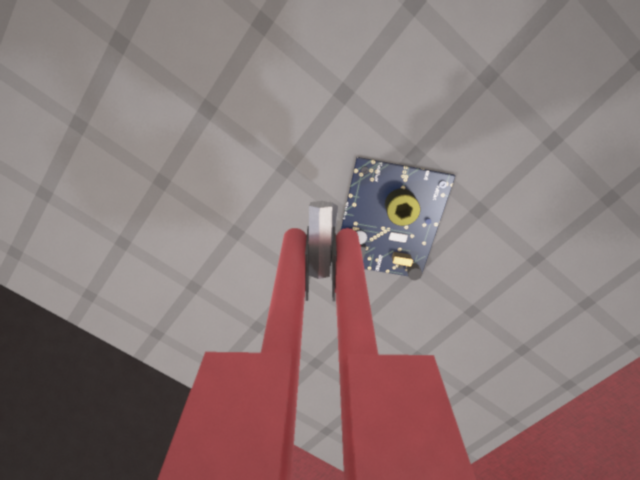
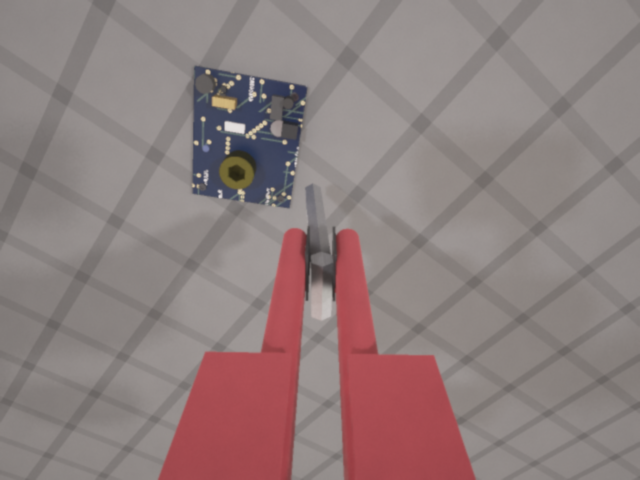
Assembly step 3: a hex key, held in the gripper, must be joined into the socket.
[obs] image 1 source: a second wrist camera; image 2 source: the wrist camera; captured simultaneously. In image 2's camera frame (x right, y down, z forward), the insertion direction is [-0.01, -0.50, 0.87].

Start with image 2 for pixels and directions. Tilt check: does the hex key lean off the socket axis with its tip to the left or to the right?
left
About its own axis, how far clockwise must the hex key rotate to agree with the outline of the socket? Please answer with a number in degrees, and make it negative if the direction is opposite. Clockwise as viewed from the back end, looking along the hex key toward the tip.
9.2
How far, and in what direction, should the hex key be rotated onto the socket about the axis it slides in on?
9.2 degrees clockwise
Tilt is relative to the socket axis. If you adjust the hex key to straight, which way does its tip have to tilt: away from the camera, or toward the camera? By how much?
Away from the camera, 3.1 degrees
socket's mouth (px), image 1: (403, 211)
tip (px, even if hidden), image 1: (330, 209)
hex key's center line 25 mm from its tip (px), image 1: (326, 227)
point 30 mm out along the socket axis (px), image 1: (414, 236)
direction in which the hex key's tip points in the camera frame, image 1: [0.09, -0.38, 0.92]
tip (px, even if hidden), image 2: (312, 190)
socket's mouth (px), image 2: (236, 173)
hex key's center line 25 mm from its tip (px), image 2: (315, 217)
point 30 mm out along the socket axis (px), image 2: (224, 198)
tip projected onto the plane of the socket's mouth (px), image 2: (312, 182)
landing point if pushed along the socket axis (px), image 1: (330, 201)
